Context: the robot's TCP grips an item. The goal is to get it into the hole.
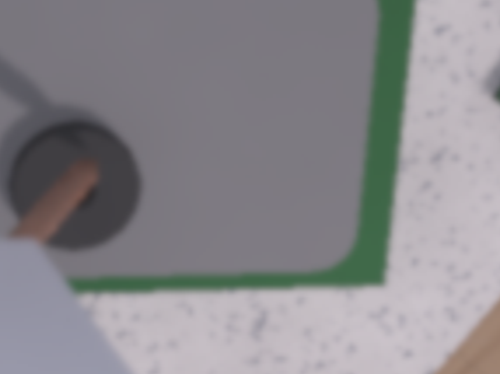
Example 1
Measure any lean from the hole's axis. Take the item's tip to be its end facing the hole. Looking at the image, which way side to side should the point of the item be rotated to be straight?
Left
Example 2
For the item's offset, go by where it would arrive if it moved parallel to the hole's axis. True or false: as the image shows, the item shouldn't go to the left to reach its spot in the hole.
False
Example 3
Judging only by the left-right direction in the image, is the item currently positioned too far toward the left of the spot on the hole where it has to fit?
No
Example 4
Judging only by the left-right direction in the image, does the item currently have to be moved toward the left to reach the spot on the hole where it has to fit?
Yes
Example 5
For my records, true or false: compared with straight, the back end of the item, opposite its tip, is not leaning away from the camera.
True
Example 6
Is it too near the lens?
Yes
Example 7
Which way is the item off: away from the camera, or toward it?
toward
